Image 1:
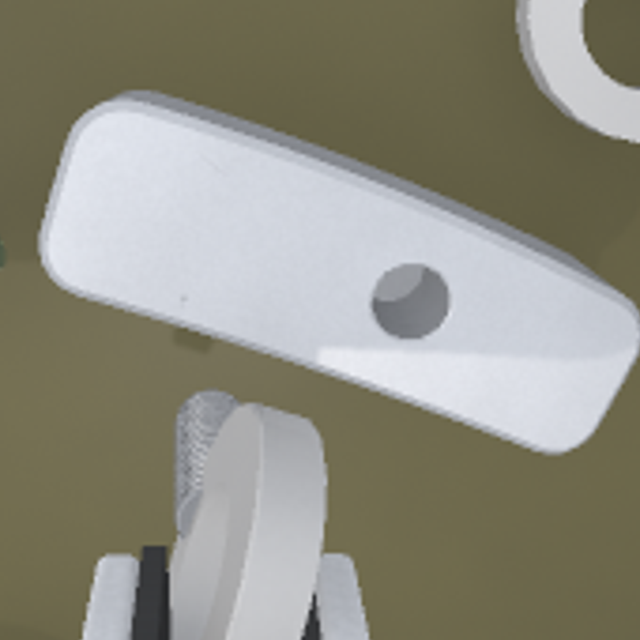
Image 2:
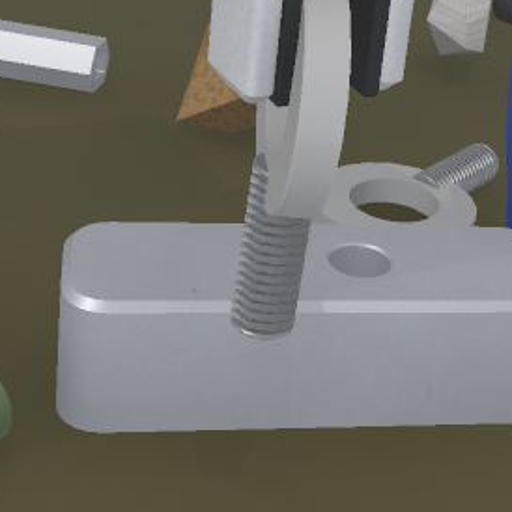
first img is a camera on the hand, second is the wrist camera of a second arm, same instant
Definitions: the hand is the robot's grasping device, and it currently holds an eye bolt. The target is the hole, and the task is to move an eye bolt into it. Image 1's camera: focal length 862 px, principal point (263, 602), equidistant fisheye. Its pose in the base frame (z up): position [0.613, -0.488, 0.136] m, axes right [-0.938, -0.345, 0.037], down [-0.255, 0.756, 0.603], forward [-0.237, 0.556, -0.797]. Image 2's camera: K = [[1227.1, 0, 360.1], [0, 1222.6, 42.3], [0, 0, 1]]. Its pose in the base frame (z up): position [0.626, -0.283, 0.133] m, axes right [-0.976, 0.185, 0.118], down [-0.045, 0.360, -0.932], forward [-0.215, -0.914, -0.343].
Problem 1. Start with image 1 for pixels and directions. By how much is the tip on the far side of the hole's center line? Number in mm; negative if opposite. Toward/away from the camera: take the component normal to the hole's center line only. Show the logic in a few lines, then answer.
Image 1: tip at (211, 420), hole at (412, 303)
Image 2: tip at (261, 322), hole at (360, 259)
Let g be the gap along the axis, d the offset away from image 1's camera, and s the offset to the right in image 1
s ≈ -30.5 mm
In image 1 it looks -1.3 mm out along the axis: 0.35 g + 0.87 d + 0.34 s = -1.3
In image 2 it looks -11.3 mm out along the axis: 0.87 g - 0.33 d + 0.38 s = -11.3
Solving: g = 3.7 mm, d = 8.9 mm
=> 8.9
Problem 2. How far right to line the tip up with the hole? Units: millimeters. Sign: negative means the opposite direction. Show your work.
Tip at (211, 420), hole at (412, 303)
Gap along the axis ≈ 3.6 mm
Pushed straight in, it lands at (211, 410)
Its miss has a component of 221.2 px left
Scale that way ≈ 7.24 px/mm
Offset = 221.2 / 7.24 = 30.6 mm
=> 30.6
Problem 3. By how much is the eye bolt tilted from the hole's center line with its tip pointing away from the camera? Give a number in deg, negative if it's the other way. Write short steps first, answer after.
Tip at (211, 420)
30 mm back along its center line: (220, 539)
If it were straight, that would be at (207, 538)
The difference has a component of 4.0 px away from the camera
At about 7.87 px/mm, that's 4.0 / 7.87 = 0.5 mm
Its back end leans asin(0.5 / 30) = 1° that way, so its tip points toward the camera
=> -1
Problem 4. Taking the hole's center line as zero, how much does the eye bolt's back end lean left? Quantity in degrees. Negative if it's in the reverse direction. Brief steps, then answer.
Tip at (211, 420)
30 mm back along its center line: (220, 539)
If it were straight, that would be at (207, 538)
The difference has a component of 12.2 px right
At about 9.12 px/mm, that's 12.2 / 9.12 = 1.3 mm
Its back end leans asin(1.3 / 30) = 2° that way, so its tip points left
=> -2
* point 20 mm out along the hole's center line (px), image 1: (445, 355)
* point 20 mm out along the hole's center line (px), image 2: (374, 156)
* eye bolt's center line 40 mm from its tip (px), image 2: (300, 78)
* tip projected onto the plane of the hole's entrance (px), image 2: (259, 342)
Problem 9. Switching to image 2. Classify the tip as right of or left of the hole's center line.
left
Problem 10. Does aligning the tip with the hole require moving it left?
no
